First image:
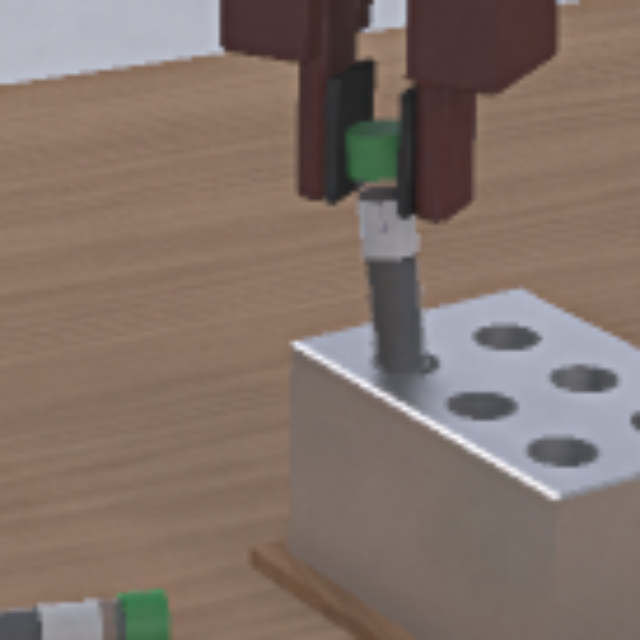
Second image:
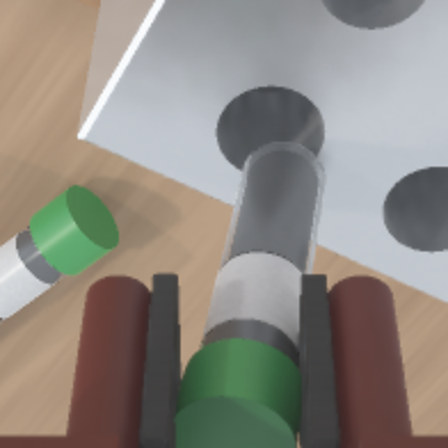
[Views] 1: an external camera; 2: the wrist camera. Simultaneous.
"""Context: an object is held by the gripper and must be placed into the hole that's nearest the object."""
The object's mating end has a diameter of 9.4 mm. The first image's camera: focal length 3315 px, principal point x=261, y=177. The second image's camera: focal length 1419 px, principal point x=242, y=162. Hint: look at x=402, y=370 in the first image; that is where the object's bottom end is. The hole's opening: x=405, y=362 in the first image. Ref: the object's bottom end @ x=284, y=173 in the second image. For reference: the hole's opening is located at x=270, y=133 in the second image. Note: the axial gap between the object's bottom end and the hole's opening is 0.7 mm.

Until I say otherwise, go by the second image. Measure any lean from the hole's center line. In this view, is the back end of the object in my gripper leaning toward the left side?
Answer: Yes
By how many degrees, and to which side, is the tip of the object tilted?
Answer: 8° to the right
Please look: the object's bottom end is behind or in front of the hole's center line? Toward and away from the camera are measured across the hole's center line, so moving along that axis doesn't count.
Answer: behind
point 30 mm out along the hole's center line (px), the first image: x=410, y=199
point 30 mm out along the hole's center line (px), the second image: x=276, y=303
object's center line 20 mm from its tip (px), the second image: x=263, y=281
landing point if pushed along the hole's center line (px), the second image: x=284, y=169
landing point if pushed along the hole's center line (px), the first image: x=401, y=374
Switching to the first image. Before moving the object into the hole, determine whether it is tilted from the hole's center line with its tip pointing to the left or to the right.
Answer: right
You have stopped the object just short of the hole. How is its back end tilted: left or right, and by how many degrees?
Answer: Left, 7°
